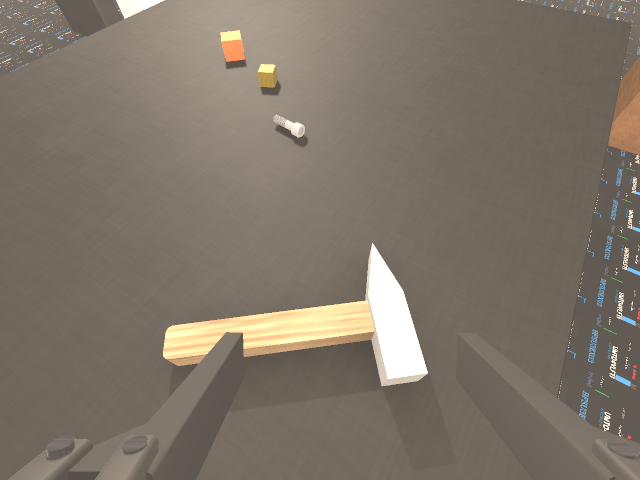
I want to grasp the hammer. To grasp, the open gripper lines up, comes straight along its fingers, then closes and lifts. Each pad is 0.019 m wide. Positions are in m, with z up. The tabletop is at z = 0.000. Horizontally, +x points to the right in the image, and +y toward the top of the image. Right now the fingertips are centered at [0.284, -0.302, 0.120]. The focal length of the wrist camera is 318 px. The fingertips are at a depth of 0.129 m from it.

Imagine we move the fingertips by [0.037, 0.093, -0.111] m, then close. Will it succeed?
Yes.

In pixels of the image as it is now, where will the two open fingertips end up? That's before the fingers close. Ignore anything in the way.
[328, 275] and [429, 275]

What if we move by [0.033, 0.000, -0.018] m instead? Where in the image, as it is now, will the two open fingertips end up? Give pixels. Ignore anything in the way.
[324, 365] and [516, 366]

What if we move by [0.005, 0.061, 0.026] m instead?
[260, 199] and [456, 198]
